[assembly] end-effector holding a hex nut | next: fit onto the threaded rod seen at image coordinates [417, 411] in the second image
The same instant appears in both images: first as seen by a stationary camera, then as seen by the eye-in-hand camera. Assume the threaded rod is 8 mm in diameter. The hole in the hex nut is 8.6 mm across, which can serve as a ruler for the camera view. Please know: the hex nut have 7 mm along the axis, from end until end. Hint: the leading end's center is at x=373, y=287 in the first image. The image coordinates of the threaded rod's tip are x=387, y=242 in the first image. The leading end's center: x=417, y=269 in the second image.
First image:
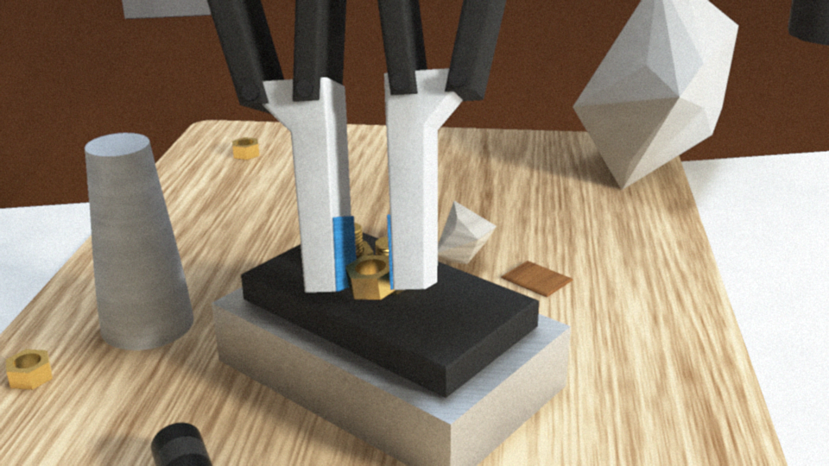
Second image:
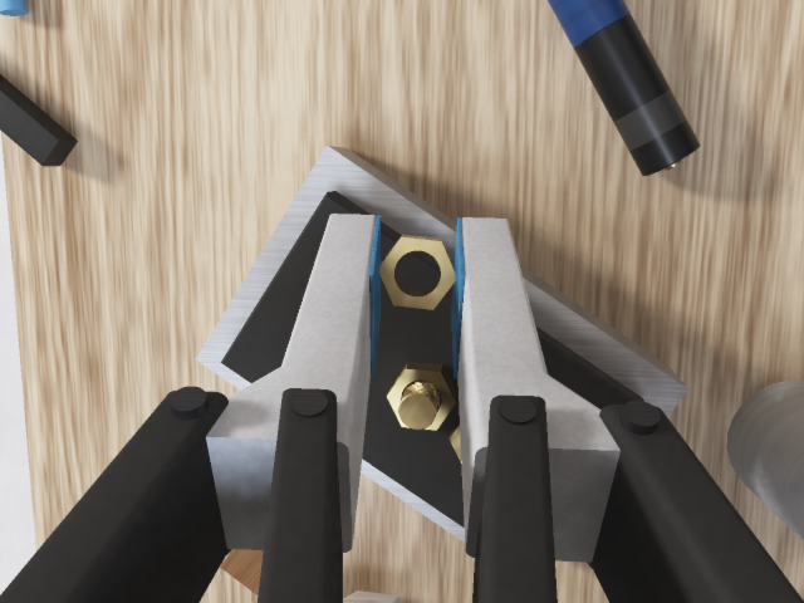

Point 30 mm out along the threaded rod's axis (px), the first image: x=385, y=151
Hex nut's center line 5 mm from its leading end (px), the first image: x=371, y=272
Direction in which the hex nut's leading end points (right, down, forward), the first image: [0.11, 0.88, 0.45]
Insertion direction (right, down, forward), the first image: [0.01, 0.89, 0.46]
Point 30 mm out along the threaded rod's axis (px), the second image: x=397, y=469
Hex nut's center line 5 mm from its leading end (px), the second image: x=417, y=272
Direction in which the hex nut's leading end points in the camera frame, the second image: [0.02, -0.16, 0.99]
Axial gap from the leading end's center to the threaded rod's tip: 0.9 mm
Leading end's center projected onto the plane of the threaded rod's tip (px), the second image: x=418, y=268
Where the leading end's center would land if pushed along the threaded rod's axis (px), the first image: x=373, y=290
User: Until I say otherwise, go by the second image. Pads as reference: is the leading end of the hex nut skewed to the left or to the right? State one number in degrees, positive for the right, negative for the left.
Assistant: 0.0
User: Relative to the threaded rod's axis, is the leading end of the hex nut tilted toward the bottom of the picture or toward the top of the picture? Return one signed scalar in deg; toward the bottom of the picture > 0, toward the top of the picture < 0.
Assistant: 0.5
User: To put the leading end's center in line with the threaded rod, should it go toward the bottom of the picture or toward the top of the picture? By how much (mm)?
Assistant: 28.9 mm down
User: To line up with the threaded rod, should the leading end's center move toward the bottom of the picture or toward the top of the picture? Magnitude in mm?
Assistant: 28.9 mm down
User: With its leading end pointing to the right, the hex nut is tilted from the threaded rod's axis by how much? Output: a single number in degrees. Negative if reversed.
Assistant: -5.9
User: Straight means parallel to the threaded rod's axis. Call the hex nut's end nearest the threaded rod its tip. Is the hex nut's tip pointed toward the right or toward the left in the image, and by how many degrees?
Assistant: Toward the left, 5.9°
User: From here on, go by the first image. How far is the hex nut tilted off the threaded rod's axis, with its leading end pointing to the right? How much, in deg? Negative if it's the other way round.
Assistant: 5.9
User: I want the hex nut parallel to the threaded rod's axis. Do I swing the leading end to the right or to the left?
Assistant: Left
